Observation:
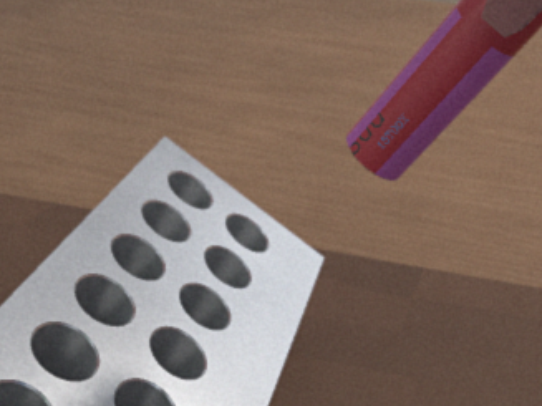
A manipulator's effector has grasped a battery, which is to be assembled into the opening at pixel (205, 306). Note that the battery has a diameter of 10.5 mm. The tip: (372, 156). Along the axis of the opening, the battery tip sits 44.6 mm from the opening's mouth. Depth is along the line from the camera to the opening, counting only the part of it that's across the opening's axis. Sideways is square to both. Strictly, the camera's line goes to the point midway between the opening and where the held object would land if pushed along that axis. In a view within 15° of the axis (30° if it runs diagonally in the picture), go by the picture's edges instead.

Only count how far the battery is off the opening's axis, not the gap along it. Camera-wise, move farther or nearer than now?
Farther
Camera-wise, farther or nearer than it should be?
Nearer
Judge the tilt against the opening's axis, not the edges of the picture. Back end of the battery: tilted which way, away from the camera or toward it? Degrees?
Toward the camera, 3°
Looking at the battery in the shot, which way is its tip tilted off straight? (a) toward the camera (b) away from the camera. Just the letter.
b
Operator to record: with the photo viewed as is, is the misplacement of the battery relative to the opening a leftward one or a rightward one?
Rightward
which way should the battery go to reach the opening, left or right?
left
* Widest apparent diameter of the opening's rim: 58 px
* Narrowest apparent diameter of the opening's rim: 34 px
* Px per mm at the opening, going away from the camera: 3.1
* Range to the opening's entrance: 15.0 cm
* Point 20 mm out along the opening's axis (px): (264, 235)
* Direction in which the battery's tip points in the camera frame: [-0.52, 0.57, 0.64]
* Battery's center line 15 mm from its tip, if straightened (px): (440, 79)
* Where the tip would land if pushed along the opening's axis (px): (218, 330)
